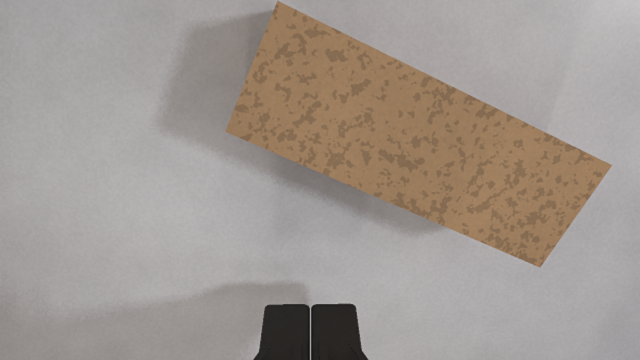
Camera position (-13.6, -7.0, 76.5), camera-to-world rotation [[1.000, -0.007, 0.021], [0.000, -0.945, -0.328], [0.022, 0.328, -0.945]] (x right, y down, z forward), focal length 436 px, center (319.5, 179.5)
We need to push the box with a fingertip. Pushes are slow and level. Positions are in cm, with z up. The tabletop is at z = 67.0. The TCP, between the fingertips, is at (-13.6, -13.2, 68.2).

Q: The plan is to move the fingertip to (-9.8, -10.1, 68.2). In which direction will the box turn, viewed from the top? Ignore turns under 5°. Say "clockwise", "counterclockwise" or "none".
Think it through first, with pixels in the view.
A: The push goes from (310, 318) to (498, 188).
In the view, it goes mostly right.
The center of mass is at (408, 133).
The push's line passes below the center of mass.
Pushing right, below the center of mass, turns it counterclockwise.
Answer: counterclockwise
